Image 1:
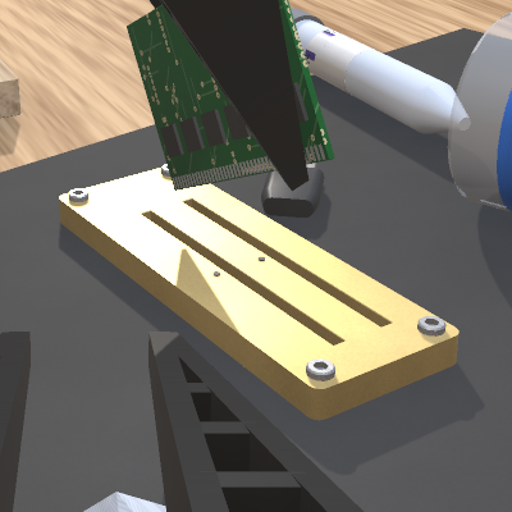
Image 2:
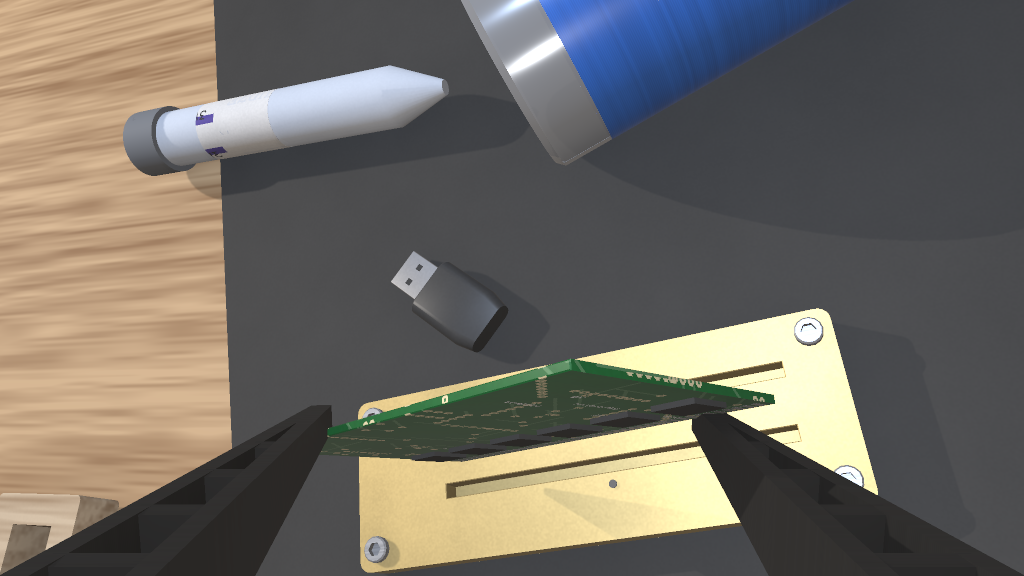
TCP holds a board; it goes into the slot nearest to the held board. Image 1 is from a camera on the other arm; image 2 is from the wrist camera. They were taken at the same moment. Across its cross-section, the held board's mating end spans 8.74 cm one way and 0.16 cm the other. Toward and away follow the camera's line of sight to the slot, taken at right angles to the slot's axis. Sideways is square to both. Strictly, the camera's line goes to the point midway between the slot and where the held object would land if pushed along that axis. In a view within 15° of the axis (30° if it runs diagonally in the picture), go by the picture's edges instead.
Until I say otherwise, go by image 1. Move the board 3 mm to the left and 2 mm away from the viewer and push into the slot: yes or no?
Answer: No. Tilt the board's back end 17° to the right and 21° toward the viewer, pivoting on its leading end. Roll it 5° anticlockwise, as seen from its back end. Then make that move, and slide it straight in.
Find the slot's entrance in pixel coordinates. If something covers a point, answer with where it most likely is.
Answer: x=231, y=269
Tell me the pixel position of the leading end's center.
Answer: x=243, y=176
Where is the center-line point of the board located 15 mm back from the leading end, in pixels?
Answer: x=227, y=122
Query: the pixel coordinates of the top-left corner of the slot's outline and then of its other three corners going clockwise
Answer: x=140, y=213, x=150, y=210, x=344, y=340, x=332, y=344
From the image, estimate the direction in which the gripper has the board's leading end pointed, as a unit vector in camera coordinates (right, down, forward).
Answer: [0.28, 0.96, 0.00]
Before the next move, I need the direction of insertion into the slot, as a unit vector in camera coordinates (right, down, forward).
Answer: [0.05, 0.92, 0.39]
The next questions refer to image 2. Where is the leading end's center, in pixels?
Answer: x=590, y=434
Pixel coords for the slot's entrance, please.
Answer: x=610, y=464
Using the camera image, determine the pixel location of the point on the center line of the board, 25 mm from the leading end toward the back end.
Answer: x=502, y=426
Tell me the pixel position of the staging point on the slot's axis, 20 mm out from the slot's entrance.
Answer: x=587, y=450
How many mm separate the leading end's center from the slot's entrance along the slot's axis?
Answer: 29 mm
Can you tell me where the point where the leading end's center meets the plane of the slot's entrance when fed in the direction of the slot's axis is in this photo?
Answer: x=623, y=455
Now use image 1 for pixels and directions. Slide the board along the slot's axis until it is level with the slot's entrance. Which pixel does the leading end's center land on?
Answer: x=243, y=273
